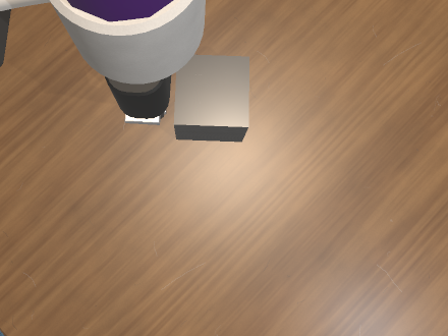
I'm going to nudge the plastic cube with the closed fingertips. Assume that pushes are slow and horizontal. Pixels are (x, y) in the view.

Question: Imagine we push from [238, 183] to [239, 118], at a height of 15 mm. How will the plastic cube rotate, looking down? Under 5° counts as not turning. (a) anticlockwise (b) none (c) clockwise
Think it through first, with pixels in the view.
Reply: In the view, it goes mostly up.
The center of mass is at [211, 100]. Projected to the push's height, it's at [210, 104].
The push's line passes right of the center of mass.
Pushing up, right of the center of mass, turns it counterclockwise.
Answer: a
